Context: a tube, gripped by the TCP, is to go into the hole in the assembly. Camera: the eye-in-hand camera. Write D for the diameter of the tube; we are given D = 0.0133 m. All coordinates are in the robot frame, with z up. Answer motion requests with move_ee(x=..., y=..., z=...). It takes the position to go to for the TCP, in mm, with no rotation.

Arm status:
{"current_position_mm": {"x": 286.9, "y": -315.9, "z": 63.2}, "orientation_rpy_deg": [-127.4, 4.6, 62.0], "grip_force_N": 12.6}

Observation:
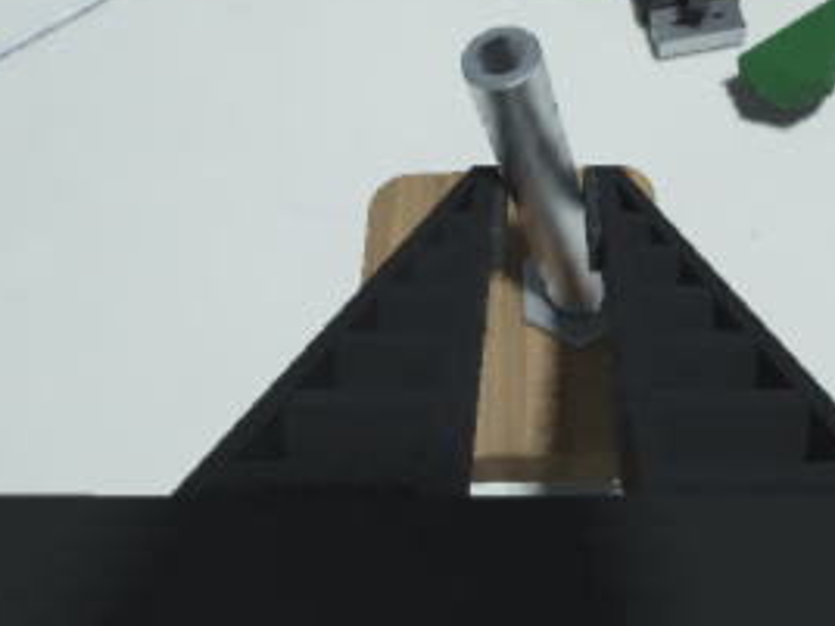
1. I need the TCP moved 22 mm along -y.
move_ee(x=286.9, y=-337.9, z=63.2)
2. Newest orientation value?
[-127.4, 4.6, 62.0]
